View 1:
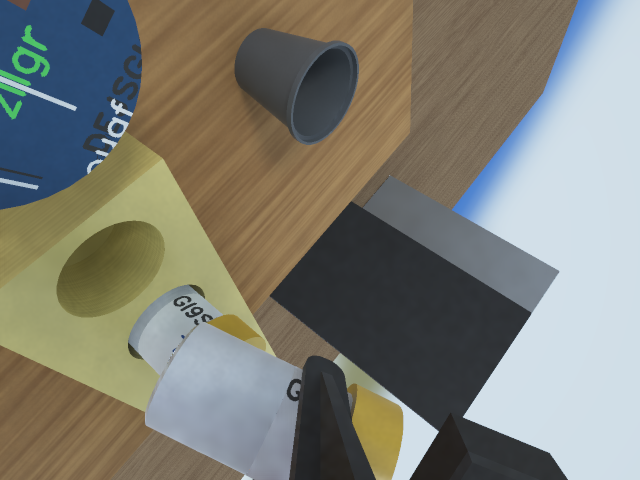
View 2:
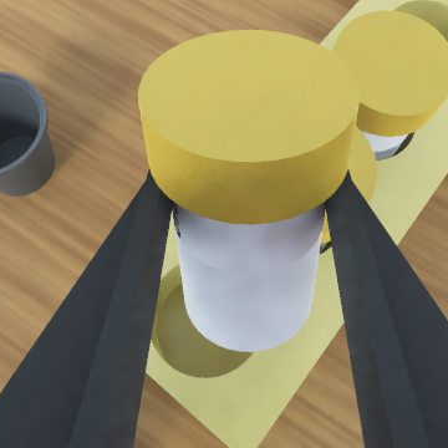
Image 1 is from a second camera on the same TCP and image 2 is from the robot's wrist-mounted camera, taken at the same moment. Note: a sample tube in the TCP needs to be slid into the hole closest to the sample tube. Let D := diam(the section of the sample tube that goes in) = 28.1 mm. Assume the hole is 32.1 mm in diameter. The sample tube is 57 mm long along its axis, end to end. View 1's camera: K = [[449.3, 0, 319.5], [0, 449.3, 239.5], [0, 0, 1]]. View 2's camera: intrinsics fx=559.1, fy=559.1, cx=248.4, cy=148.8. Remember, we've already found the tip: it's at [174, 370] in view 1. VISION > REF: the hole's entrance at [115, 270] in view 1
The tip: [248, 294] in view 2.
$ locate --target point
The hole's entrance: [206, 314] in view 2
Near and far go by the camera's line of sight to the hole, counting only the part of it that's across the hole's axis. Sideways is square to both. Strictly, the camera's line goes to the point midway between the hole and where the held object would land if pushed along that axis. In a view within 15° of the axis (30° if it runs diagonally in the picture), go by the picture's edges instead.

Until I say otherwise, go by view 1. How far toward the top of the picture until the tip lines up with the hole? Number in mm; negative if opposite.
7.6
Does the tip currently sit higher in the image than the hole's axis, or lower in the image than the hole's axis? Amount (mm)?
Lower, 7.6 mm
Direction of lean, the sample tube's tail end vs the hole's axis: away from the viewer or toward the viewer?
Away
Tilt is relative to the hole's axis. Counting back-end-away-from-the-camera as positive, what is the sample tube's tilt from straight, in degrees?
17 degrees
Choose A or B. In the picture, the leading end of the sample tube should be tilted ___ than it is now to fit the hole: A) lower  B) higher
B
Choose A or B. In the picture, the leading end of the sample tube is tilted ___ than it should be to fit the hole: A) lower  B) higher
A
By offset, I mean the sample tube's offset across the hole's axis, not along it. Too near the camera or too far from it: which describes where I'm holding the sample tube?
Too far from it.
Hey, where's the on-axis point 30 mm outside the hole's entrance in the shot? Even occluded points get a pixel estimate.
[184, 335]
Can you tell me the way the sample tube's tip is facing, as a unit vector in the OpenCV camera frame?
[-0.90, -0.43, 0.02]
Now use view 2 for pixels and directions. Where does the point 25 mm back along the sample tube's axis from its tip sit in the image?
[248, 220]
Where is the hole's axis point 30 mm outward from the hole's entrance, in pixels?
[203, 295]
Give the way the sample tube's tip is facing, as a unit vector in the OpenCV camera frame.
[0.00, 0.74, 0.67]
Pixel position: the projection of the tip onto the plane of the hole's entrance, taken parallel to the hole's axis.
[243, 314]
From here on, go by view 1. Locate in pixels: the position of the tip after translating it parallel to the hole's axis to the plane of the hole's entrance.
[103, 299]
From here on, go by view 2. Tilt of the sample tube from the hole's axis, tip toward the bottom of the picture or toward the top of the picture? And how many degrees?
Down, 23°
